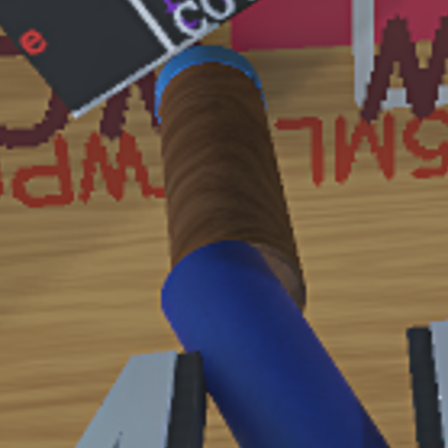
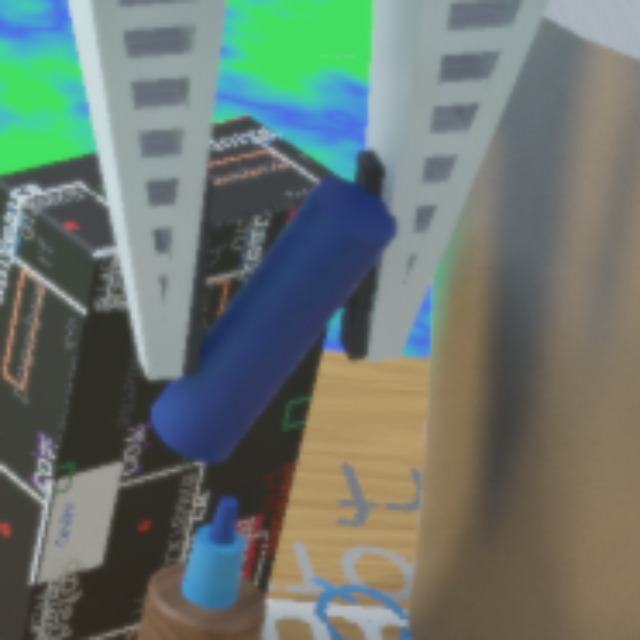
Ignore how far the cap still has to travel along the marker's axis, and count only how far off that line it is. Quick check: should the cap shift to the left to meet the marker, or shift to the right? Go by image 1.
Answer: It should shift to the right.
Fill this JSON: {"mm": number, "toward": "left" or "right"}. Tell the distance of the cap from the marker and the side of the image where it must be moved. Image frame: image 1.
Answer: {"mm": 2.5, "toward": "right"}
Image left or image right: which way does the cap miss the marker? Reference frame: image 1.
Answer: Image left
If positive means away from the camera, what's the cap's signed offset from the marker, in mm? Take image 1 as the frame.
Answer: -12.3 mm
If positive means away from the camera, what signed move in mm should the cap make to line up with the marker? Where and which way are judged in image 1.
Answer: +12.3 mm
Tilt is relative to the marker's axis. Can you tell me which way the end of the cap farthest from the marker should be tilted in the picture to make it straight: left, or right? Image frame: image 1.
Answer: Left
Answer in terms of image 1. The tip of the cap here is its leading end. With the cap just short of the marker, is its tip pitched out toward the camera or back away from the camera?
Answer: Out toward the camera
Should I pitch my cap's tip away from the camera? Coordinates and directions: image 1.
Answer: Yes.
